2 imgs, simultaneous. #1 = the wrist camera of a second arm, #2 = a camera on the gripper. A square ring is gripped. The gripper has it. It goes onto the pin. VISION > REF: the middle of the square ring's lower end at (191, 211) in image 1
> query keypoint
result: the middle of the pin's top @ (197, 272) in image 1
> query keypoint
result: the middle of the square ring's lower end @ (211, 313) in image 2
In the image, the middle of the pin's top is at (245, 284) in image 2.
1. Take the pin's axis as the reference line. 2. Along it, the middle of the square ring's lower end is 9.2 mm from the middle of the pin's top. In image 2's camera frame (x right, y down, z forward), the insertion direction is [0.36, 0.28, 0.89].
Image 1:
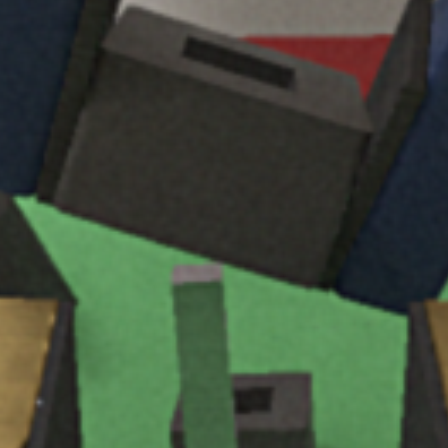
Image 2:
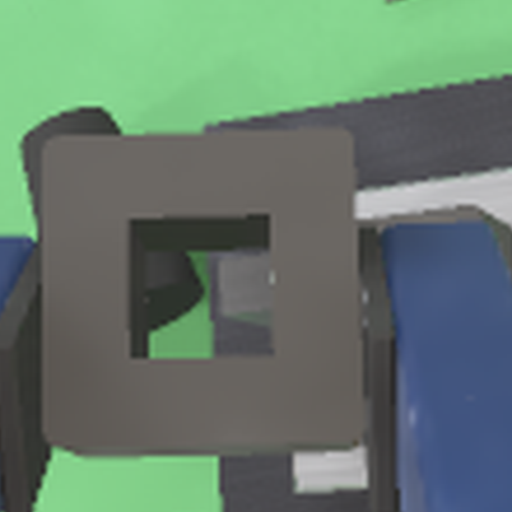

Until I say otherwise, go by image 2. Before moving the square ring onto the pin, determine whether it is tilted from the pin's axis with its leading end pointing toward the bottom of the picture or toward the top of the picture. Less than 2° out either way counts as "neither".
Down

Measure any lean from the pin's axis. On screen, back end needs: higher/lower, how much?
Lower, 7°

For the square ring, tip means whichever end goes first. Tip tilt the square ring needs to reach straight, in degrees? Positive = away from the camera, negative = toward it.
-20°

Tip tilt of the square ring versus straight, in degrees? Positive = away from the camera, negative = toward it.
+20°

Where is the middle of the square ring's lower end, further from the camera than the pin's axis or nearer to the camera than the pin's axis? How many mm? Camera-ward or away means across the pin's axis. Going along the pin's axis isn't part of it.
Nearer, 1.5 mm

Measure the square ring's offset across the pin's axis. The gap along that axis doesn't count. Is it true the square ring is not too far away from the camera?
Yes

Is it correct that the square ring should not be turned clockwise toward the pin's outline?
Yes
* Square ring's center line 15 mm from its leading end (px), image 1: (230, 91)
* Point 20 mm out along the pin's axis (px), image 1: (184, 112)
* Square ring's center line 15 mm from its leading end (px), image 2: (202, 292)
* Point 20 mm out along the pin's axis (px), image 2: (162, 259)
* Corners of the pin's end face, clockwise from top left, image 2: (218, 260), (269, 253), (272, 309), (221, 315)
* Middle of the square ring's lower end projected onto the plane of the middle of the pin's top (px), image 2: (247, 322)
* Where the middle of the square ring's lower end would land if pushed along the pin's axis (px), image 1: (197, 285)
